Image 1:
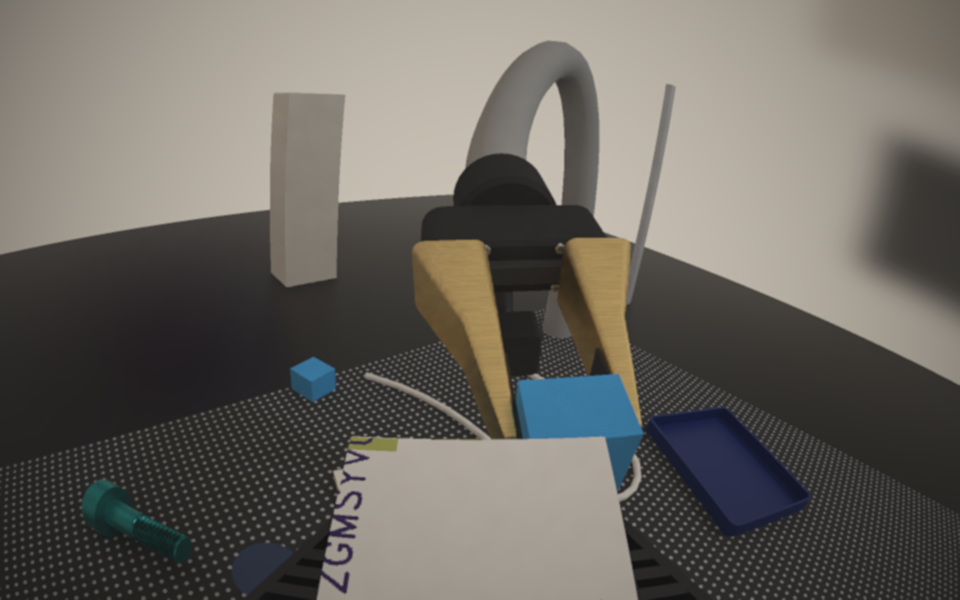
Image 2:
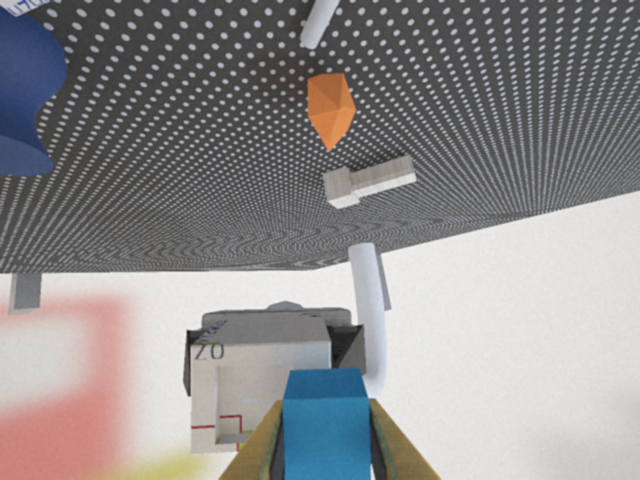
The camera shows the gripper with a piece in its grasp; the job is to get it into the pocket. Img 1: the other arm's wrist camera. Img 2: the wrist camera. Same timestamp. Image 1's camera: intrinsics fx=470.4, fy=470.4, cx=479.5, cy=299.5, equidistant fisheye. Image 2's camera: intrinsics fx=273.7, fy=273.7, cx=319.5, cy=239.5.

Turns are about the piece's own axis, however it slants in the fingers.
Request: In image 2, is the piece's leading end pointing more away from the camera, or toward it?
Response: Away

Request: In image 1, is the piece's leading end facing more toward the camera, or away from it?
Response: Toward
